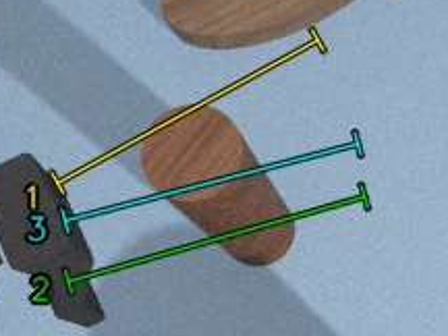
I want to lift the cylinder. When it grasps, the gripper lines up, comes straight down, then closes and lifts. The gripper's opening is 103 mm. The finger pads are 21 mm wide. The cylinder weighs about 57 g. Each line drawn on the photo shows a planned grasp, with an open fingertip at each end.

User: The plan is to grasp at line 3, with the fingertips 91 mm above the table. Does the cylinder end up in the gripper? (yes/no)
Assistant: yes
